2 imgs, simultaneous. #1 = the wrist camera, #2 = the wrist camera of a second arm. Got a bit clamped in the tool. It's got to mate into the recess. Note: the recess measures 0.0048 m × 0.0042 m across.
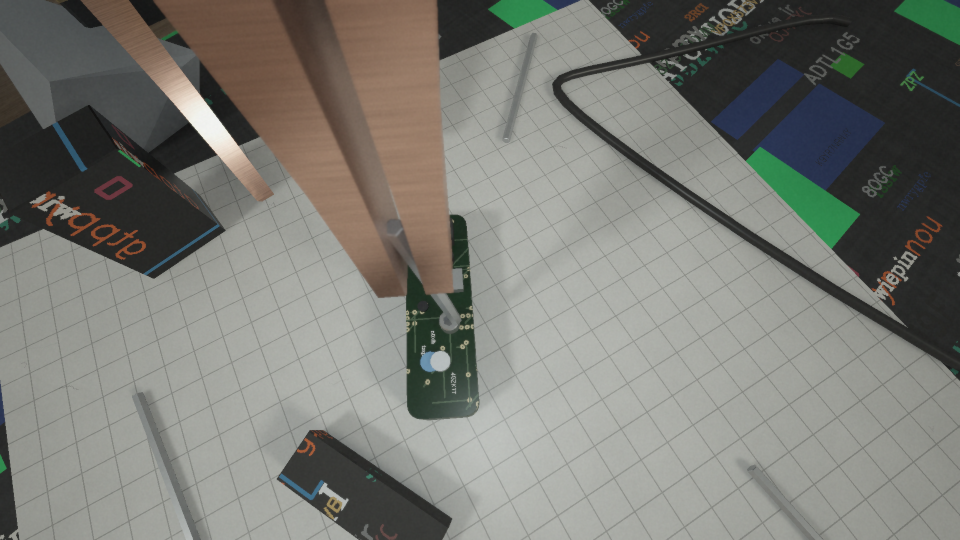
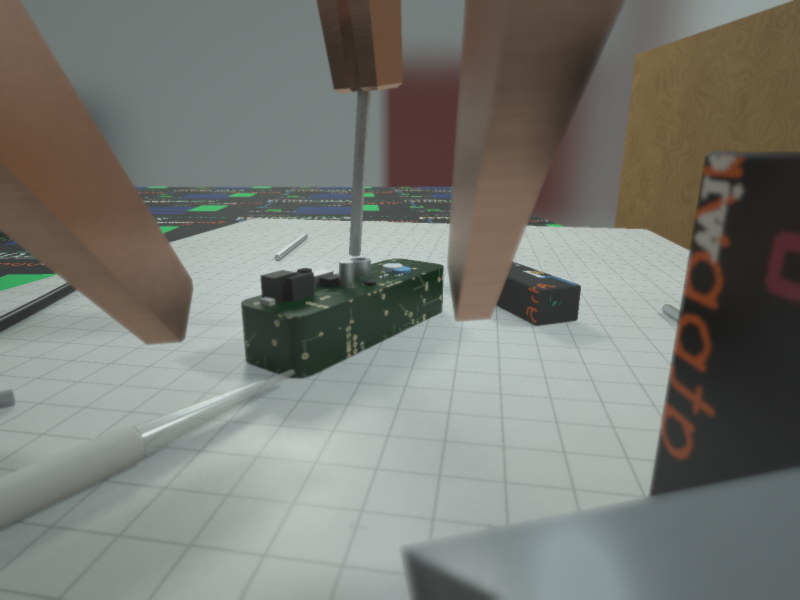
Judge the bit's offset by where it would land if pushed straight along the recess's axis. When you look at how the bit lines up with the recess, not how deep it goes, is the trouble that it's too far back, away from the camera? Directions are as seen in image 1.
No

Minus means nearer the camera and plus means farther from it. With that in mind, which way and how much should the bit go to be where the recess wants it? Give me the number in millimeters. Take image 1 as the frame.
+1 mm

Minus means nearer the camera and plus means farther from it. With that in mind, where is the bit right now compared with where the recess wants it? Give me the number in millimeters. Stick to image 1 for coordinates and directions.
-1 mm

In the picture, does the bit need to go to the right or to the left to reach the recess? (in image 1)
It needs to go to the left.

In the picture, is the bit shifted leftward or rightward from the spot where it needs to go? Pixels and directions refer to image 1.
It's shifted rightward.

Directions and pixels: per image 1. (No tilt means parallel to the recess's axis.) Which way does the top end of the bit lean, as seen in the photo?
Left

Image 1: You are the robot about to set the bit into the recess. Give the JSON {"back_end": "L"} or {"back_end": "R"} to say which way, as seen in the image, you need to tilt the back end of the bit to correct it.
{"back_end": "R"}

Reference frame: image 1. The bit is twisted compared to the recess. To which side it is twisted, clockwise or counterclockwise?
Counterclockwise
